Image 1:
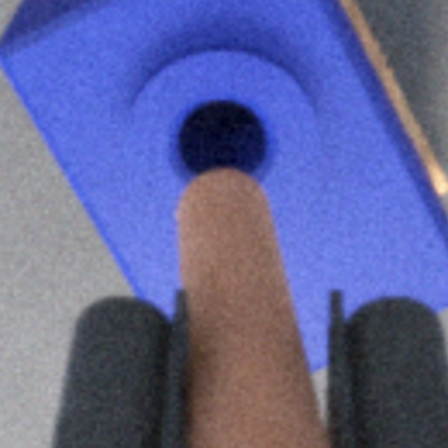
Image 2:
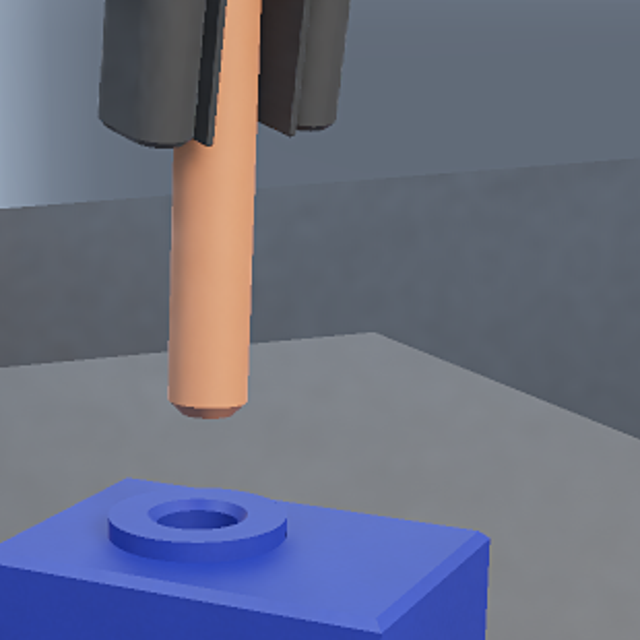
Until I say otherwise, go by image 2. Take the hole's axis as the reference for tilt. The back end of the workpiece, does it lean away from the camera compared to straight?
Yes
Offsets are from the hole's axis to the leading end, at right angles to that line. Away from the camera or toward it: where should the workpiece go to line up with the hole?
Away from it
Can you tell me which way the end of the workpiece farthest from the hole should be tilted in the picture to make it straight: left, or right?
Left
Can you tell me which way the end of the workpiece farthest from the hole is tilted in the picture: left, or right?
Right
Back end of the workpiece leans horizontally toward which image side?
Right
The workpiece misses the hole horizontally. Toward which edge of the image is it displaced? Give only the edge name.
right
